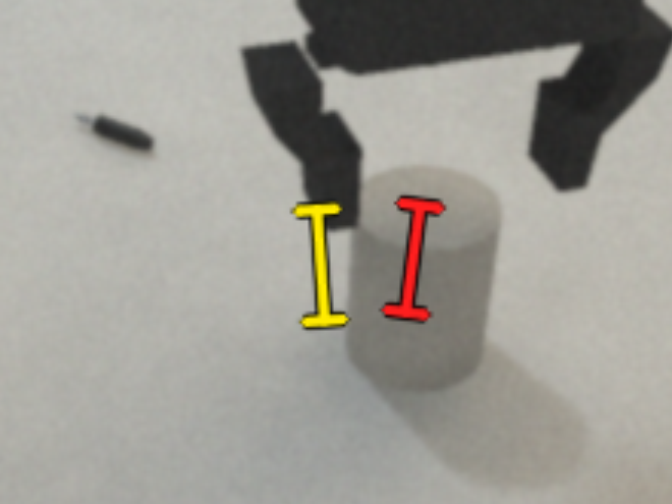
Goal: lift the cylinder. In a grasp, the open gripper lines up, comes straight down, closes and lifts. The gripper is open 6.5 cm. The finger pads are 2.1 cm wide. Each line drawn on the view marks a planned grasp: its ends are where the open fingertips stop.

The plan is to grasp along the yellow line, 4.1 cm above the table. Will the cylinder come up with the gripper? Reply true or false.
false
